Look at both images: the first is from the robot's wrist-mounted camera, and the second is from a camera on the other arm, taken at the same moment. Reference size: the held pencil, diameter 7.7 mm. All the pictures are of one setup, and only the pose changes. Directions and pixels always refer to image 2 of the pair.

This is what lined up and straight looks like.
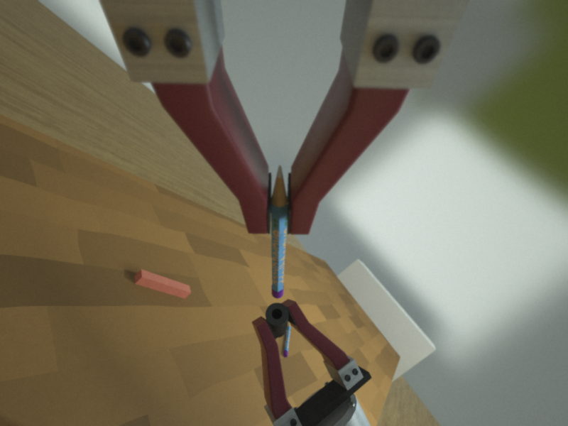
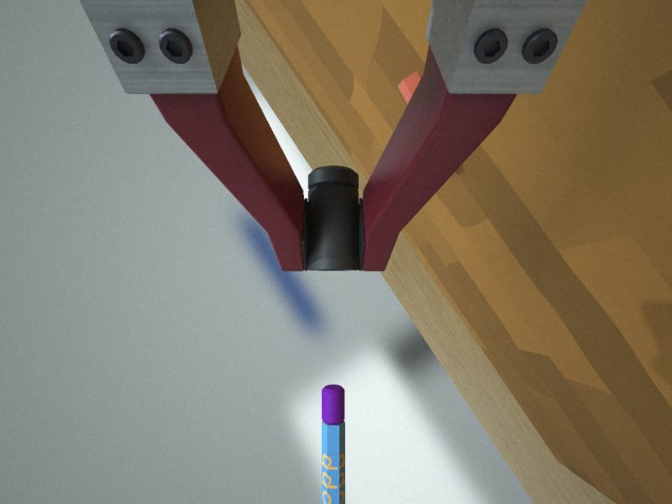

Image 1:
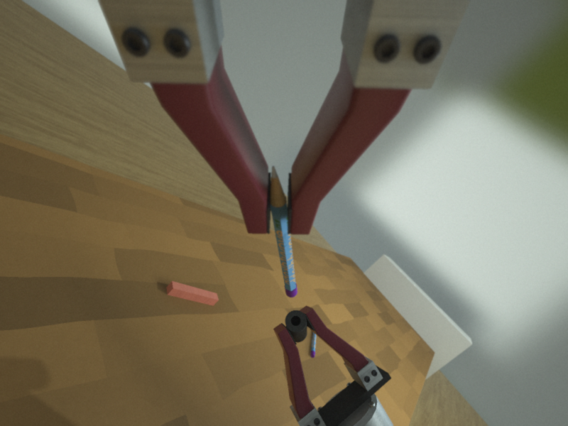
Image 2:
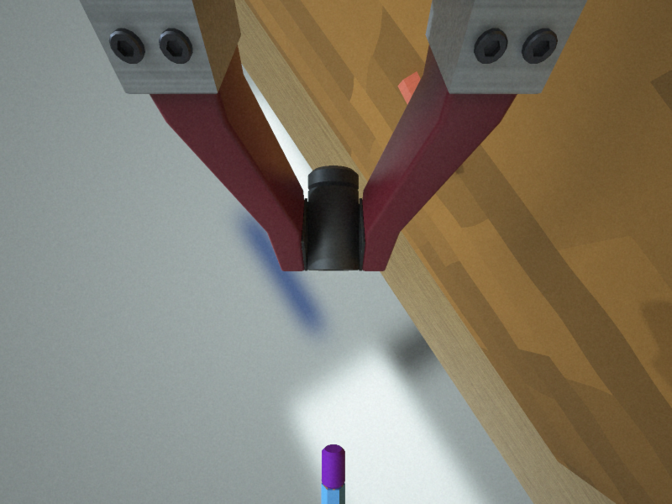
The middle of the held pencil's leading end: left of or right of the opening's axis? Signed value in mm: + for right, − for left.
0

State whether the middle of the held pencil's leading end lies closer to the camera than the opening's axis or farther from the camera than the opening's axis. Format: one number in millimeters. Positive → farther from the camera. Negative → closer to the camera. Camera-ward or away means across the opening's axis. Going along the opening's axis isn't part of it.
0

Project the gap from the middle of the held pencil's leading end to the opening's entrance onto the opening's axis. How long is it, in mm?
59 mm

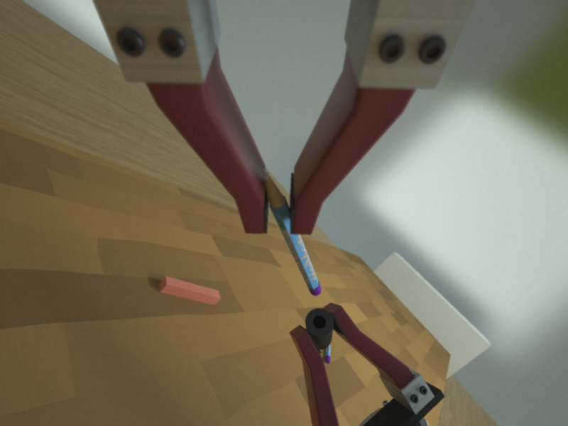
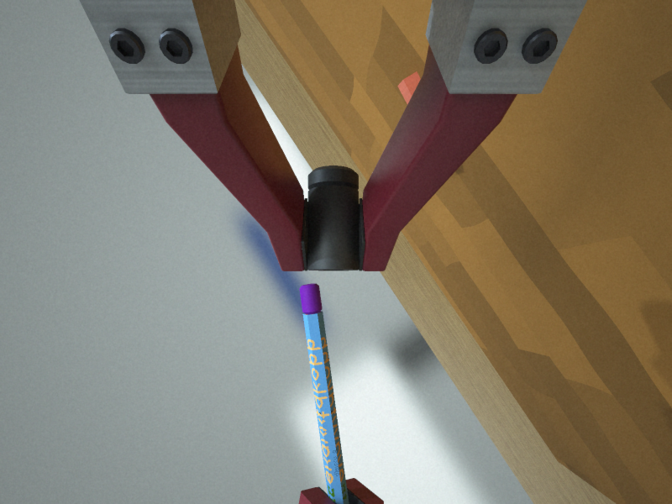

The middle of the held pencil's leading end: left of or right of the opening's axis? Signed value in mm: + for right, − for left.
-9

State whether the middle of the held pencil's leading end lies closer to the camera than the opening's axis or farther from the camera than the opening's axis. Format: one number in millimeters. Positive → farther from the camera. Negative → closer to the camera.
16

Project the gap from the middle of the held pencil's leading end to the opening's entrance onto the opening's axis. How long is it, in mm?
5 mm

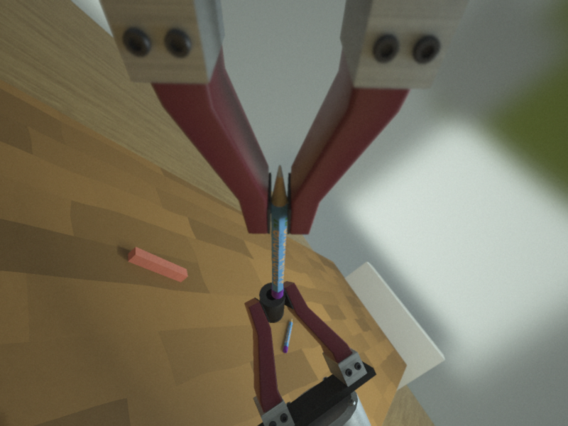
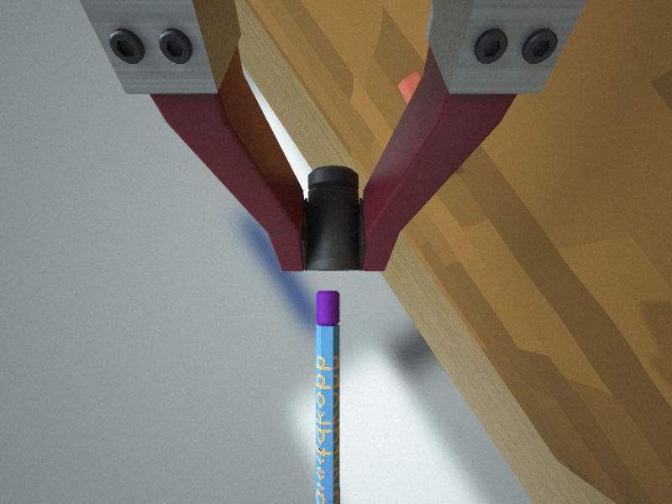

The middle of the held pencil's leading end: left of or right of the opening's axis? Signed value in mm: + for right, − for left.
-2

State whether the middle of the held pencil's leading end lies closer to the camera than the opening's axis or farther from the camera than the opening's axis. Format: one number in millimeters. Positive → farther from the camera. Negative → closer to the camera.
-4

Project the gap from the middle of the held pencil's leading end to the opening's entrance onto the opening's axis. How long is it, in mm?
7 mm

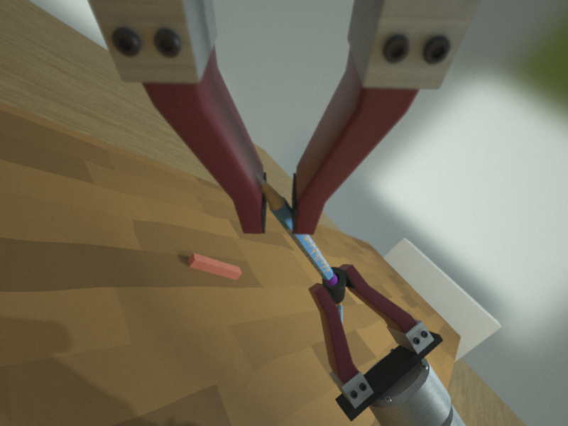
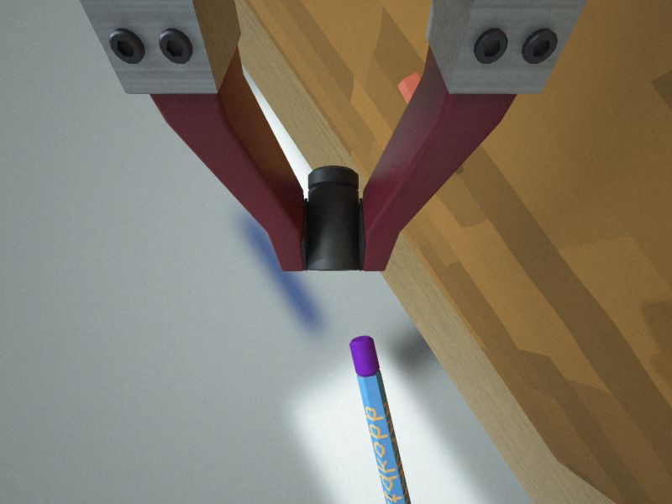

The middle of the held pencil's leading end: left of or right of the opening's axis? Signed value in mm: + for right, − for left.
9

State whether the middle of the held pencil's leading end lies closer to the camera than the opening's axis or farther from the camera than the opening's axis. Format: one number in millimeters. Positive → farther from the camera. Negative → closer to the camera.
-8

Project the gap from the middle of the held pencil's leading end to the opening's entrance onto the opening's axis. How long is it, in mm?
22 mm
